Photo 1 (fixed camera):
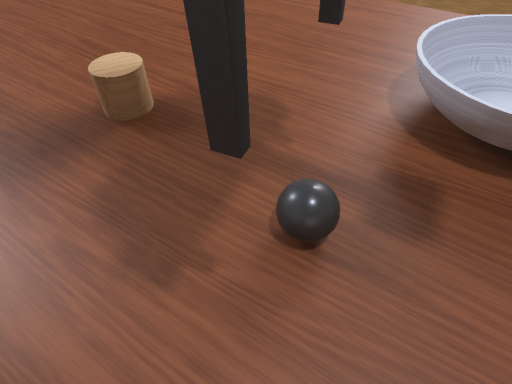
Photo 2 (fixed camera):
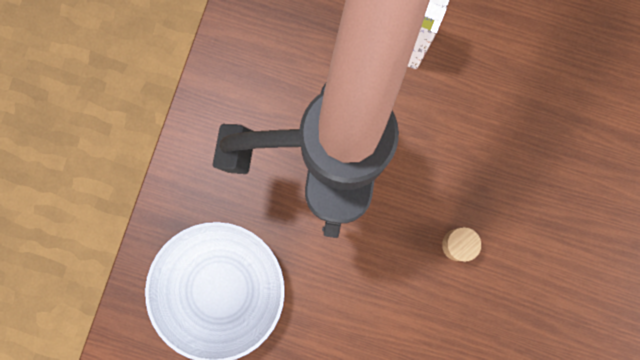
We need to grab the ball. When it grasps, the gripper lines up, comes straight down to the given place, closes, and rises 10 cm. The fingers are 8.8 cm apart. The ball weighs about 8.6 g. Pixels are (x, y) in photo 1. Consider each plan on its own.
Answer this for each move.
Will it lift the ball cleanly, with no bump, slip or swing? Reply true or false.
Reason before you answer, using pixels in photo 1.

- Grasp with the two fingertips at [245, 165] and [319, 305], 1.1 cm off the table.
Way in: clear.
The fingers overlap it by 1.4 cm from their tips.
They only catch its edge, so the first finger pushes it aside.
Answer: false

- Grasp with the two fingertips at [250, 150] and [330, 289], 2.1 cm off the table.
Way in: clear.
The fingers overlap it by 0.7 cm from their tips.
They meet a corner or a slope.
That's too steep for friction to hold.
Answer: false
